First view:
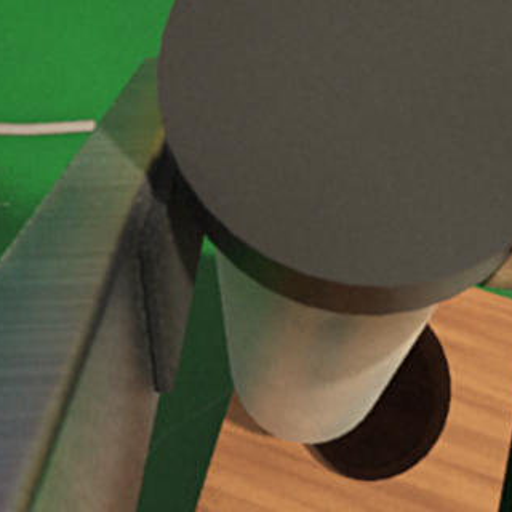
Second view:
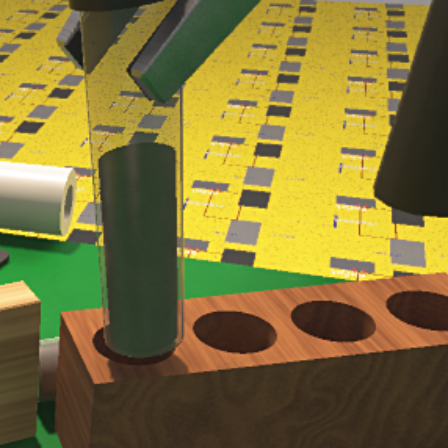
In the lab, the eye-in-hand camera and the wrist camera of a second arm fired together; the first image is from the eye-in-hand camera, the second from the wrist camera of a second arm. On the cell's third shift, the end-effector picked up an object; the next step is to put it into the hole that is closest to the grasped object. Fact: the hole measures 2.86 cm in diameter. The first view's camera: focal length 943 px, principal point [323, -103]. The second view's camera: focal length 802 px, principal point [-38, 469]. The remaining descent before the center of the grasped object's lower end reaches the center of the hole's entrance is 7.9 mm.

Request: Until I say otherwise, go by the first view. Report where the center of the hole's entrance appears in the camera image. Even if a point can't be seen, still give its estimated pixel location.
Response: [367, 383]
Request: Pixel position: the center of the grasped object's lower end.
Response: [307, 355]
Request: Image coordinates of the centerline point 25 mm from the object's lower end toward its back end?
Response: [315, 321]
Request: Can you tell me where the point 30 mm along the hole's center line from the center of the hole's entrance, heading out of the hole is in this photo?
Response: [367, 374]
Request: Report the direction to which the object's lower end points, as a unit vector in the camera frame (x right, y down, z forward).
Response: [-0.06, 0.59, 0.81]
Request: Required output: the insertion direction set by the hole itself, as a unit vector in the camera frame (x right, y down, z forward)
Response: [0.04, 0.49, 0.87]
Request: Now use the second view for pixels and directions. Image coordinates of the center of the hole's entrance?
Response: [134, 342]
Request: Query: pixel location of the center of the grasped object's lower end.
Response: [144, 338]
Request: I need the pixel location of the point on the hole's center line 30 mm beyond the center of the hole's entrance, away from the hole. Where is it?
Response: [144, 262]
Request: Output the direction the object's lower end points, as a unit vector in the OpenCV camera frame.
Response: [0.18, 0.76, 0.62]
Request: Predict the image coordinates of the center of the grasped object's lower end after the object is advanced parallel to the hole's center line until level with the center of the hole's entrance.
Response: [141, 359]
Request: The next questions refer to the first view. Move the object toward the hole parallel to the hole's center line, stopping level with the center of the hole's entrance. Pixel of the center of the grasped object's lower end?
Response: [310, 358]
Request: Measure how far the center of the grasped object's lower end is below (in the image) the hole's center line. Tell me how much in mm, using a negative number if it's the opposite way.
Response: -3.8
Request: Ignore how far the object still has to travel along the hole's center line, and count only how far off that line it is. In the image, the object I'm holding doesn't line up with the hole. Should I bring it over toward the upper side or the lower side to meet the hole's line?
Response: lower
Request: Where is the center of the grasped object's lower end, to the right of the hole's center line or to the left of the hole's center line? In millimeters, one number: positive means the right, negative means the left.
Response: -9.8
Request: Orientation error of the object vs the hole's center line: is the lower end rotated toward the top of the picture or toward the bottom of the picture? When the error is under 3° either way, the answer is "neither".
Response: Down
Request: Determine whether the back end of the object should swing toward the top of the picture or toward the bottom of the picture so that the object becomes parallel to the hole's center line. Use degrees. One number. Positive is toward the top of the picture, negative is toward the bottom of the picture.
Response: -7
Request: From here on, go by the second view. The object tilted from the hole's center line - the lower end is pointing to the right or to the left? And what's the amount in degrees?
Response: 9° right
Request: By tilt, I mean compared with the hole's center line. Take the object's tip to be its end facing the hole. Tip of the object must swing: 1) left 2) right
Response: 1
